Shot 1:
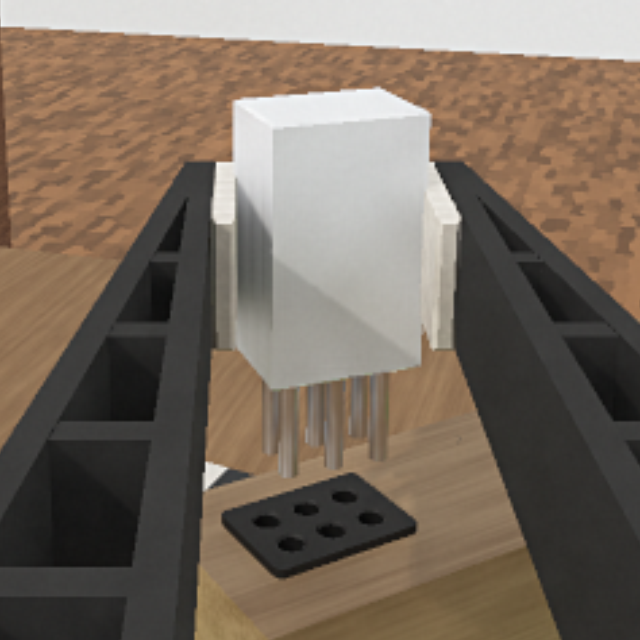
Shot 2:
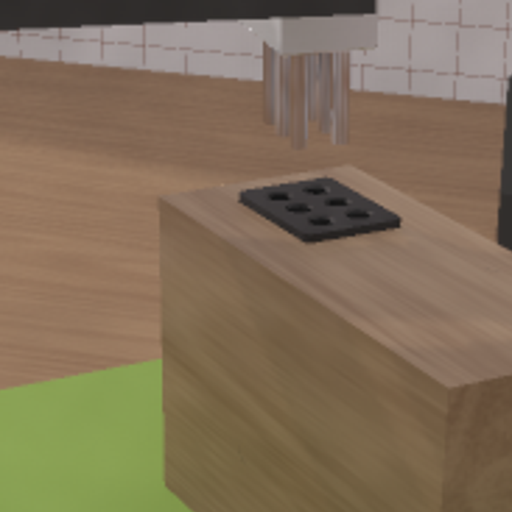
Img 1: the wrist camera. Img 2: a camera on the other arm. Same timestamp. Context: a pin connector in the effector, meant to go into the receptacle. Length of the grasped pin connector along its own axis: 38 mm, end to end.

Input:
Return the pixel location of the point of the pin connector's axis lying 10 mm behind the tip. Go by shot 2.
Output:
(306, 45)
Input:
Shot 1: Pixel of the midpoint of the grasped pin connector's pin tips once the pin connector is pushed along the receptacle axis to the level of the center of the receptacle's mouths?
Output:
(323, 526)
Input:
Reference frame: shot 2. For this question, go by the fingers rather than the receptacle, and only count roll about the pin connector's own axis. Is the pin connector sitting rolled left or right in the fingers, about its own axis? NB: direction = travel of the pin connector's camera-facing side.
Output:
right
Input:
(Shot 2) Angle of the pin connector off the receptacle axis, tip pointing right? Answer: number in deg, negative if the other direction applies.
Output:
0.4
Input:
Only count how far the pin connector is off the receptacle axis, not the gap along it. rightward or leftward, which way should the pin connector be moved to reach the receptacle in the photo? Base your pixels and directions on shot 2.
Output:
rightward
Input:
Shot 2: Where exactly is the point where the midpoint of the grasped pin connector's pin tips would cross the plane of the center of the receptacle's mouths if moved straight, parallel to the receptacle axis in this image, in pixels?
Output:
(303, 205)
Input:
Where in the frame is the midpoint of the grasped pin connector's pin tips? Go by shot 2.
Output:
(305, 132)
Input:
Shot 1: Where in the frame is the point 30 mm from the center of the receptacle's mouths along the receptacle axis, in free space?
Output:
(321, 259)
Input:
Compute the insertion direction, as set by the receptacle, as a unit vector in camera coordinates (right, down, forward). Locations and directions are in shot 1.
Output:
[0.00, 0.97, 0.25]
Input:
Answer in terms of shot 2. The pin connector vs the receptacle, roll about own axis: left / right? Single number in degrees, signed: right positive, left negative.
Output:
-10.1
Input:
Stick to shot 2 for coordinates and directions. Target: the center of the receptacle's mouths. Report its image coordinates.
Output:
(318, 204)
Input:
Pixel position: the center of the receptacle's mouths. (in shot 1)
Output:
(318, 518)
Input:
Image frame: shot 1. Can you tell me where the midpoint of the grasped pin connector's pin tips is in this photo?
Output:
(324, 453)
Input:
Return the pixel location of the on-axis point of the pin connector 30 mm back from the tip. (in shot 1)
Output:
(328, 183)
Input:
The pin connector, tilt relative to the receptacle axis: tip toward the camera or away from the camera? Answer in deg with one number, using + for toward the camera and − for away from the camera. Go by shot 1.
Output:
-0.4
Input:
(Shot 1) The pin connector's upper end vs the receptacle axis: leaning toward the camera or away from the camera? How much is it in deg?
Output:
toward, 0.4°
